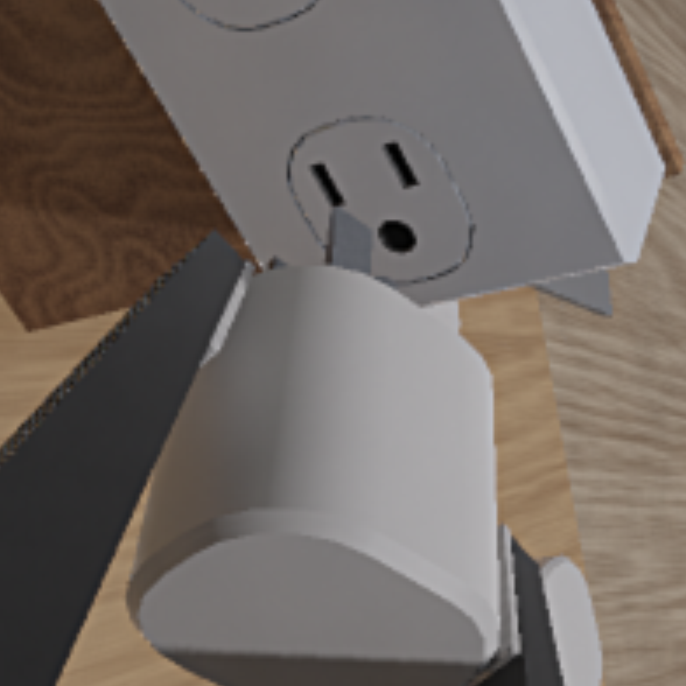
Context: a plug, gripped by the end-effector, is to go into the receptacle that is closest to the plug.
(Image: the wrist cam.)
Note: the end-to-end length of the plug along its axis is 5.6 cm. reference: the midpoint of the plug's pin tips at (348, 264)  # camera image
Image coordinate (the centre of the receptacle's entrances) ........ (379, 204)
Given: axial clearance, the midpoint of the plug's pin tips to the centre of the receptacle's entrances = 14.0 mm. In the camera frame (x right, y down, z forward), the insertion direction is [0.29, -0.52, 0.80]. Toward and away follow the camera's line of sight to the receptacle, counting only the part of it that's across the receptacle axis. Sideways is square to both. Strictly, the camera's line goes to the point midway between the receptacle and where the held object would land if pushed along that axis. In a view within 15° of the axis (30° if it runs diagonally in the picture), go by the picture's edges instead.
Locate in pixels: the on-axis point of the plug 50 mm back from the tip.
(318, 587)
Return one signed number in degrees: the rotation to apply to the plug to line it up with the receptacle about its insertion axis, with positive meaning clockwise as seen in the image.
18
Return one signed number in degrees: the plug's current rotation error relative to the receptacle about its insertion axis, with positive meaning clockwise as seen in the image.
-18
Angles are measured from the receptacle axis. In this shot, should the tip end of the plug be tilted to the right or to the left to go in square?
It should be tilted to the right.
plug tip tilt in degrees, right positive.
-18
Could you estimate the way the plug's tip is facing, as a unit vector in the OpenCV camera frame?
[0.00, -0.62, 0.79]
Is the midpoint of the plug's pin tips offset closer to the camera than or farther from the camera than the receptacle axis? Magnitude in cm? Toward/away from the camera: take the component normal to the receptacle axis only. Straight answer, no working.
0.0 cm
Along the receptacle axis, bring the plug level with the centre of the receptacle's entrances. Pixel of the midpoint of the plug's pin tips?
(383, 208)
